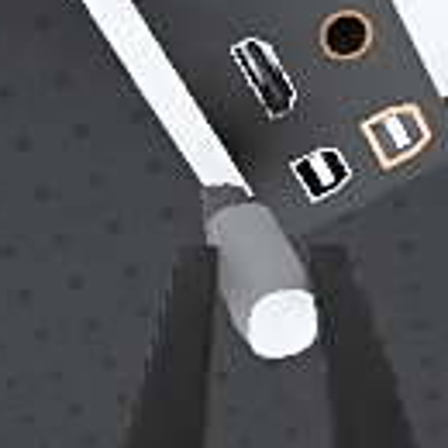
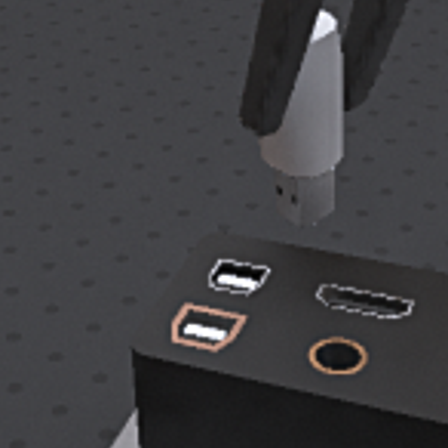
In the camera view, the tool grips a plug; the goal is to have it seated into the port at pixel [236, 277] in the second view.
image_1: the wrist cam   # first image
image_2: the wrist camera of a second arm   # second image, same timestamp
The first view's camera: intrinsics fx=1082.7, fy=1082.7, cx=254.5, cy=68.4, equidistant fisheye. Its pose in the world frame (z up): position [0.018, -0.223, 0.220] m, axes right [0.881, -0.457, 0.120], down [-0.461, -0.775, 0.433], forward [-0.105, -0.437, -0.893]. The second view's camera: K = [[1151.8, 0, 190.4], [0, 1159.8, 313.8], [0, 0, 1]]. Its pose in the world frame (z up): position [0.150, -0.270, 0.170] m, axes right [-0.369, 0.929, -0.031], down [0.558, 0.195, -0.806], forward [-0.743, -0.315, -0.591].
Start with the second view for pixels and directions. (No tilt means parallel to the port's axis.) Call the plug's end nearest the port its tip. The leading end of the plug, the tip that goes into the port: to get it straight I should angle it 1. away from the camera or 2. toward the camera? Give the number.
2
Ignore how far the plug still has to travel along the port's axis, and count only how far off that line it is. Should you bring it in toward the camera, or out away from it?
In toward the camera
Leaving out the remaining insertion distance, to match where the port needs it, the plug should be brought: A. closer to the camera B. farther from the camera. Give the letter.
A
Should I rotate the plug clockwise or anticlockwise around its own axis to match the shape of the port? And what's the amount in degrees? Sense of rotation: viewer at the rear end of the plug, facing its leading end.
anticlockwise, 28 degrees
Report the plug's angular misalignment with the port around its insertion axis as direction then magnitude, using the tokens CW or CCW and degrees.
CW 28
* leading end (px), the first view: (223, 203)
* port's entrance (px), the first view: (322, 172)
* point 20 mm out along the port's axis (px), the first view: (344, 236)
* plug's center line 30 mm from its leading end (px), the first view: (270, 298)
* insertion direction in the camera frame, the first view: [-0.12, -0.43, 0.89]
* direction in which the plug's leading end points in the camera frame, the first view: [-0.26, -0.36, 0.90]
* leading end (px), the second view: (302, 211)
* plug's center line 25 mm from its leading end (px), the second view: (299, 89)
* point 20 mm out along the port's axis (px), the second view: (235, 171)
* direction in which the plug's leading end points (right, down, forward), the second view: [0.09, 0.71, 0.70]
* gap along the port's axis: 4.3 mm
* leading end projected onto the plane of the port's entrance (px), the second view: (302, 232)
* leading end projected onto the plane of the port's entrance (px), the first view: (220, 190)
